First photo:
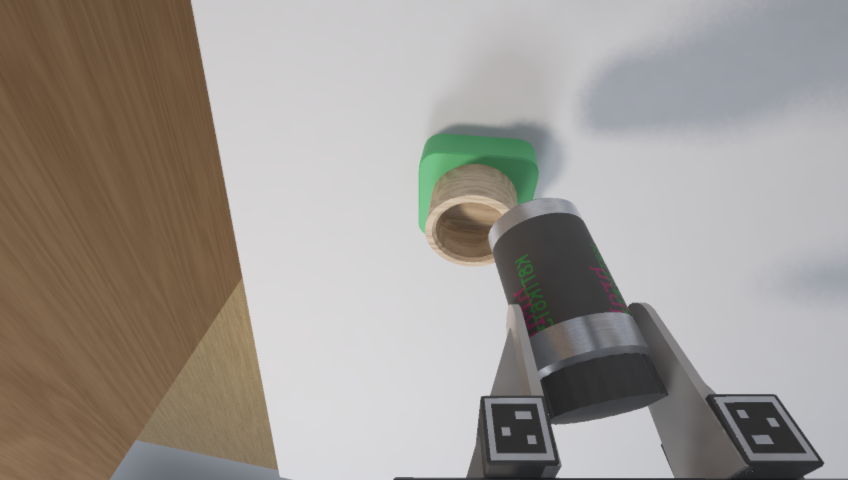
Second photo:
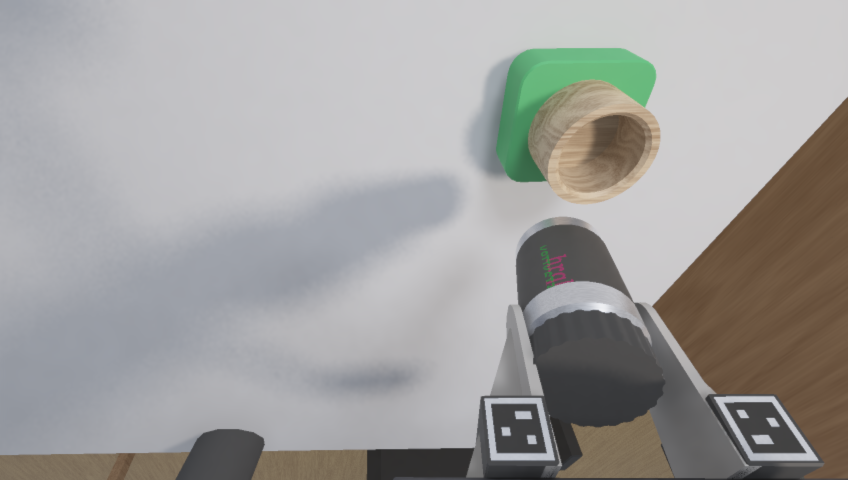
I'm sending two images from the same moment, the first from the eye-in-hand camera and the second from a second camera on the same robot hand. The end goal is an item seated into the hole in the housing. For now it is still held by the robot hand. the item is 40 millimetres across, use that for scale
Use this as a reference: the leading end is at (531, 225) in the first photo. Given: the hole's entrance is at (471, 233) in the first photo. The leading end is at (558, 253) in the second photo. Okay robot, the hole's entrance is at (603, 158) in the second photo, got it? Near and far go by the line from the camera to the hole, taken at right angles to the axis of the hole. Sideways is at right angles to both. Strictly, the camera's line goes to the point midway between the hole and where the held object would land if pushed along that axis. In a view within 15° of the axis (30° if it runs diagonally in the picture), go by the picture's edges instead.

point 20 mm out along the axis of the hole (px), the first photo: (470, 258)
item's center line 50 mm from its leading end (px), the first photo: (574, 331)
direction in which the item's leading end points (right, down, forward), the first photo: [-0.15, -0.80, 0.58]
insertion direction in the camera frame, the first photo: [0.13, -0.67, 0.73]
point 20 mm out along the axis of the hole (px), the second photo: (623, 181)
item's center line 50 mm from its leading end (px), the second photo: (576, 324)
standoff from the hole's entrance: 29 mm
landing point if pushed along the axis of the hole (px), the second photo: (538, 216)
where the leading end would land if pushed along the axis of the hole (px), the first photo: (526, 188)
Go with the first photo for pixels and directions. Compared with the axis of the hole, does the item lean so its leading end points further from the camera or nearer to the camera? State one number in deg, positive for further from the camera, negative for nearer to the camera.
-14
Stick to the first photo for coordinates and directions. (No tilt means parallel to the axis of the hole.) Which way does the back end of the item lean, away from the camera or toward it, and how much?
Away from the camera, 14 degrees.
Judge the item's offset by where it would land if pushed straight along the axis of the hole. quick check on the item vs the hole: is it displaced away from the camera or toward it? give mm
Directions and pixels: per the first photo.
toward the camera, 29 mm
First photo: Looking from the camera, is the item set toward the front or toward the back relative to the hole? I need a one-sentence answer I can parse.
It is set toward the front.
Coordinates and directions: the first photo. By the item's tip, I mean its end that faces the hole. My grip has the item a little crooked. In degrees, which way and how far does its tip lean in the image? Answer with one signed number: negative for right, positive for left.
14°
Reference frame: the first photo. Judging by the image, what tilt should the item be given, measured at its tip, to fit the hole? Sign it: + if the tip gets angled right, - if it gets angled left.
14°
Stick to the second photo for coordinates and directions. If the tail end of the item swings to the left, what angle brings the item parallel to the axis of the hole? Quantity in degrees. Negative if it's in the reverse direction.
-4
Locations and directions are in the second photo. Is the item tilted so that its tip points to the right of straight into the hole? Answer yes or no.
yes
